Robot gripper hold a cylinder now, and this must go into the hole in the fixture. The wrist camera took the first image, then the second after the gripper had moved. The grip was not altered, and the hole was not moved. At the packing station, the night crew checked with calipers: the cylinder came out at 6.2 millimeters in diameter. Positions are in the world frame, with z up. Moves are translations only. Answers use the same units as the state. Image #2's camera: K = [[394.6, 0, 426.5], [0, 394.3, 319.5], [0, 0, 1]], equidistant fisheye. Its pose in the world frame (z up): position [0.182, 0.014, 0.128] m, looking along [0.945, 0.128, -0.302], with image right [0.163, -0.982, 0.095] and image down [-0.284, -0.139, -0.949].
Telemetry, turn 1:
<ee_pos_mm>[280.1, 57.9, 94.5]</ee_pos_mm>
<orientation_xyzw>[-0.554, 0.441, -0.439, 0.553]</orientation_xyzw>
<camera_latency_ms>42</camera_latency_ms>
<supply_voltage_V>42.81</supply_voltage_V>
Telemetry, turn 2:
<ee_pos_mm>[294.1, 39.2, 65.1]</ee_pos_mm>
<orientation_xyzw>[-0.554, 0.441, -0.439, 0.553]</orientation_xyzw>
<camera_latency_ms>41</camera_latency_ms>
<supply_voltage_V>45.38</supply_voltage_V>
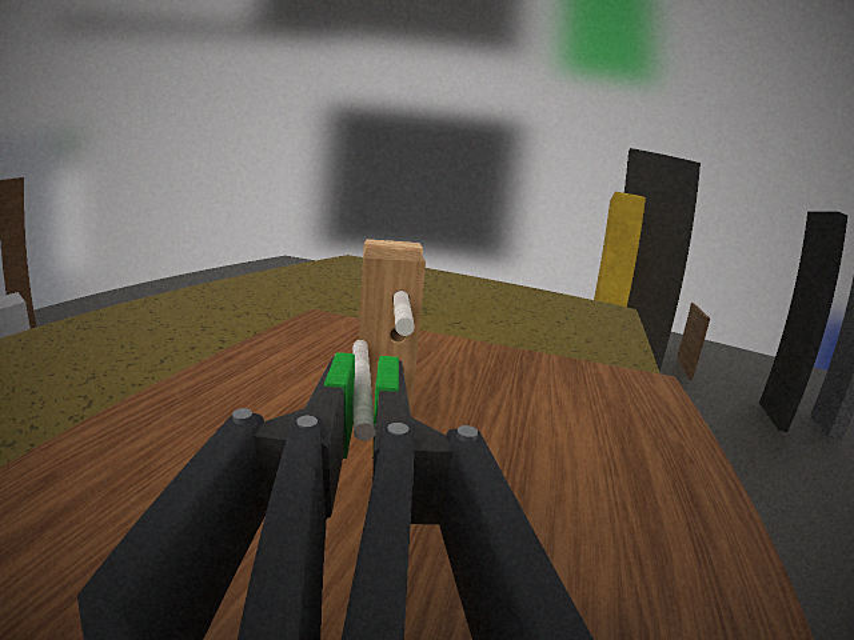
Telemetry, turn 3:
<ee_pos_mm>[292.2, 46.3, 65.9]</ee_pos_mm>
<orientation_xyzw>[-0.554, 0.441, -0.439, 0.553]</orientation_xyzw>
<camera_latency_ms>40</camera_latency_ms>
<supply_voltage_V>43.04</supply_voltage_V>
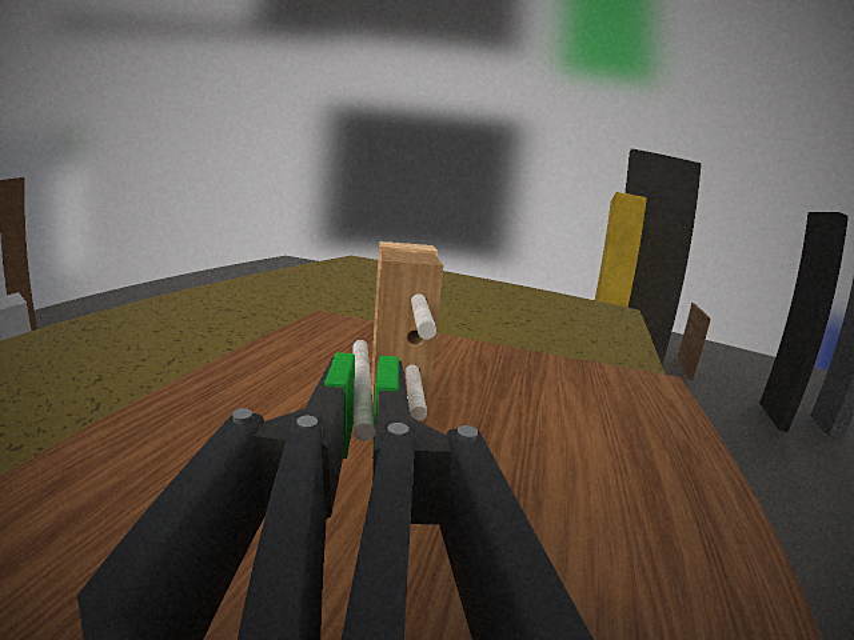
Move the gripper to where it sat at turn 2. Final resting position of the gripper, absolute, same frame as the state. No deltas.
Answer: [294.1, 39.2, 65.1]
